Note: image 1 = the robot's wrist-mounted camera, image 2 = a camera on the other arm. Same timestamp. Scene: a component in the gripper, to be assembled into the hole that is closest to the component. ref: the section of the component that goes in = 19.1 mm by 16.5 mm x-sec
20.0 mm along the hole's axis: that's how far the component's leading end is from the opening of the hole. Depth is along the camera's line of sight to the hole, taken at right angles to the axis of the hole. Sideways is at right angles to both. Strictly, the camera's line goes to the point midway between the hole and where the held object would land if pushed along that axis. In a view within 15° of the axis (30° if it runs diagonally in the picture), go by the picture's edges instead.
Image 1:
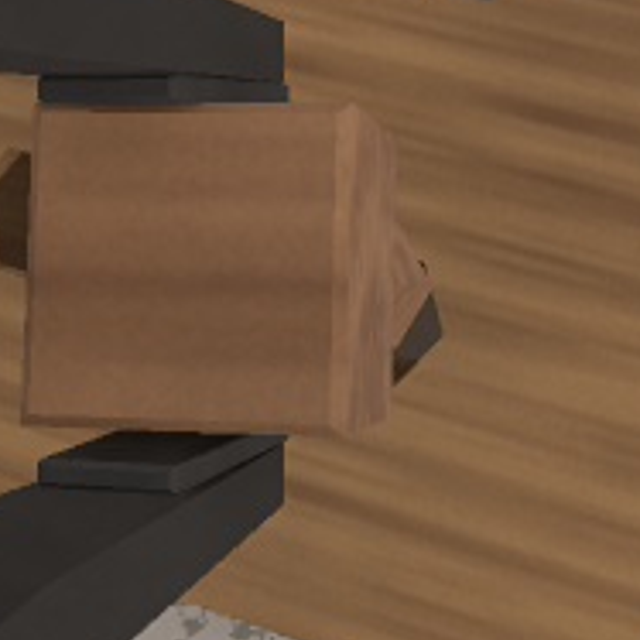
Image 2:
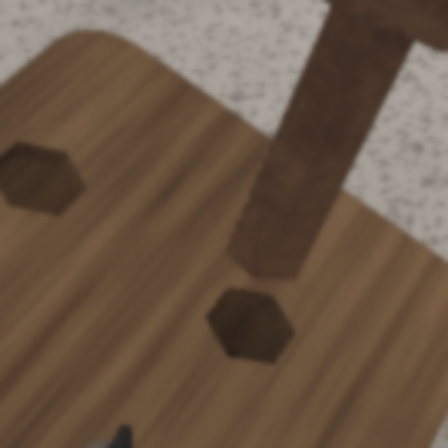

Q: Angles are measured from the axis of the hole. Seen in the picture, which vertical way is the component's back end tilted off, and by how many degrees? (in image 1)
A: Up, 2°
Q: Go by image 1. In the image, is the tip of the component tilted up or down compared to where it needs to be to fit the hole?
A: down
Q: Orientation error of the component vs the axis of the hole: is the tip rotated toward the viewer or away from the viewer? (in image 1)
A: Away
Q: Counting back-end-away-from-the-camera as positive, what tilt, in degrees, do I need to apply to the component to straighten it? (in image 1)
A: 9 degrees
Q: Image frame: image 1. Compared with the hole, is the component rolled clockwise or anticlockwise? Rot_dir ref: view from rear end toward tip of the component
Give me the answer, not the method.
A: Anticlockwise
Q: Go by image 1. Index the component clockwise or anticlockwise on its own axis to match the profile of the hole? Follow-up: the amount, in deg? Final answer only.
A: Clockwise, 14°
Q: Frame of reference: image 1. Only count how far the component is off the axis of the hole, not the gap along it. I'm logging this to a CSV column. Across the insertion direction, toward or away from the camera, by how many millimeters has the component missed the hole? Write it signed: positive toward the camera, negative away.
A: 5.3
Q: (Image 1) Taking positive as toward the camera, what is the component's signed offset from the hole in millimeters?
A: +5.3 mm
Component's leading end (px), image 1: [363, 285]
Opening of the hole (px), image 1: [373, 315]
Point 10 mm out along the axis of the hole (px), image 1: [353, 319]
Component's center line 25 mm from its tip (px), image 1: [333, 282]
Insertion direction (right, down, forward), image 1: [0.28, 0.03, 0.96]
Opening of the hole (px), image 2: [251, 325]
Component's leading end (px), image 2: [264, 252]
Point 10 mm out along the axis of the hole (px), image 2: [266, 301]
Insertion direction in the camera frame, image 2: [-0.43, 0.57, 0.70]
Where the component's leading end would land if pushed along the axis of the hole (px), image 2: [234, 301]
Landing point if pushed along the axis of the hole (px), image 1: [401, 279]
